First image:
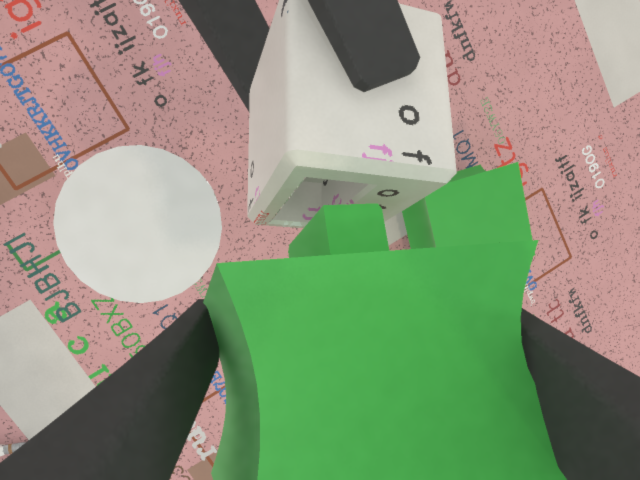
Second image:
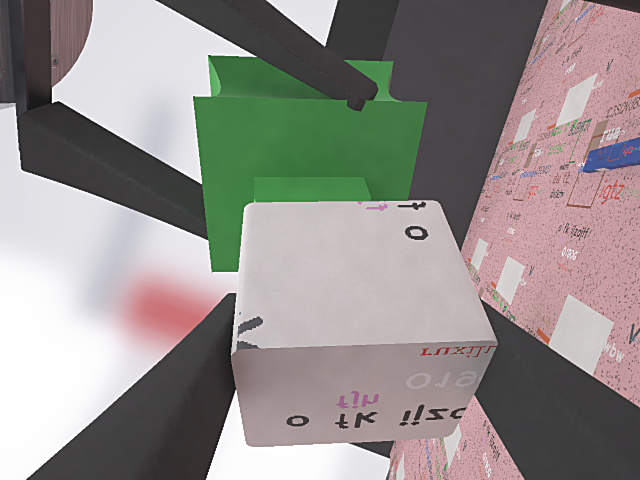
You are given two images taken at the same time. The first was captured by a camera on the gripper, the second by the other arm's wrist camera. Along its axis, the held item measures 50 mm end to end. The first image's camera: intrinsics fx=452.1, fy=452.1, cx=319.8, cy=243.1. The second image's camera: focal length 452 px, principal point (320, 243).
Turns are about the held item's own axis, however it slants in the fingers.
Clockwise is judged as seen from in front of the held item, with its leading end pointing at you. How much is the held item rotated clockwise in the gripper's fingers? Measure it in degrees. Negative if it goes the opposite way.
-17
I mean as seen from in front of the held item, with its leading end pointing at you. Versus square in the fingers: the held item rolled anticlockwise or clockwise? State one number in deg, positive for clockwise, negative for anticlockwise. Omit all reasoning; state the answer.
-17
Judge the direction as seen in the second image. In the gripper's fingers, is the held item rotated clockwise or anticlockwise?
Anticlockwise
